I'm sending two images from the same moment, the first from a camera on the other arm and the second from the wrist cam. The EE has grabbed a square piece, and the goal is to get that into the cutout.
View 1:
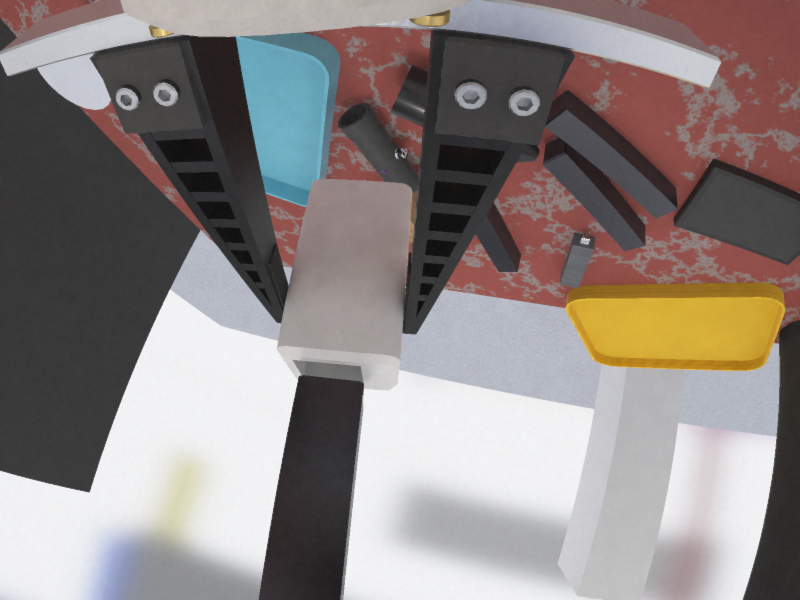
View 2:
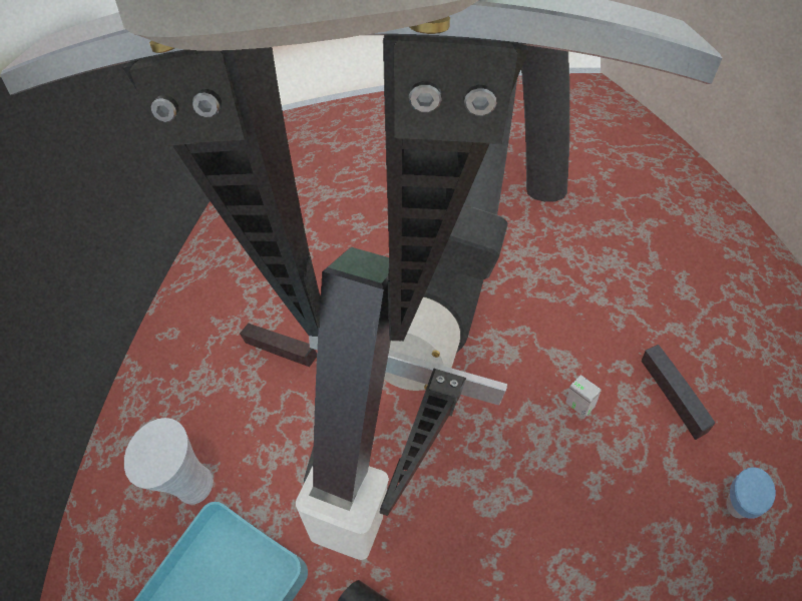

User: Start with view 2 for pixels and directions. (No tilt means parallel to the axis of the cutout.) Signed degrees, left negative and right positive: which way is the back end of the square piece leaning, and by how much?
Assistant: +7.0°
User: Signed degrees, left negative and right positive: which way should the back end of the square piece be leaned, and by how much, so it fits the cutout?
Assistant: -7.0°
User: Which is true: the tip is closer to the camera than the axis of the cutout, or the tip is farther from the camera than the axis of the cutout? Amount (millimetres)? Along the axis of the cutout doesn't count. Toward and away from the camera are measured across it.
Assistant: Closer, 0.4 mm
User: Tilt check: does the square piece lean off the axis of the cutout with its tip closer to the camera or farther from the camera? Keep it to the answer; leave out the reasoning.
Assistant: Closer
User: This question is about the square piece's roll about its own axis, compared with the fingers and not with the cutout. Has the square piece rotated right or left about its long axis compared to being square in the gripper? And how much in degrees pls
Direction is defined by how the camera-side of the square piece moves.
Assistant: Left, 15.8°
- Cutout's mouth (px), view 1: [330, 373]
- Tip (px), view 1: [333, 391]
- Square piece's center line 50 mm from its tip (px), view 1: [308, 565]
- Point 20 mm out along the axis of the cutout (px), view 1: [321, 439]
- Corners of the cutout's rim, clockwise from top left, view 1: [292, 359], [360, 366], [363, 384], [303, 378]
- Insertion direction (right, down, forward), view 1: [0.08, -0.90, 0.44]
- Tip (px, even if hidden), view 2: [340, 480]
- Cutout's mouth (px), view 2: [337, 484]
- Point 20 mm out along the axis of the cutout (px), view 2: [334, 467]
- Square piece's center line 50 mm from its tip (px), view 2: [349, 399]
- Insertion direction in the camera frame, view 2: [-0.06, 0.70, 0.71]
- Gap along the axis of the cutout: 5.7 mm
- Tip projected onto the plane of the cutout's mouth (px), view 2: [341, 485]
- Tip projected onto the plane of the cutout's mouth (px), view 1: [335, 373]
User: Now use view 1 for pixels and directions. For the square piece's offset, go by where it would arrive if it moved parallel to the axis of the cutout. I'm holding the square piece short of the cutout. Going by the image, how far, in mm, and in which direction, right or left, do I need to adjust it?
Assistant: 1.6 mm, left
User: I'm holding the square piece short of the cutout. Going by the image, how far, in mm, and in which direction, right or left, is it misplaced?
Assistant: 1.6 mm, right
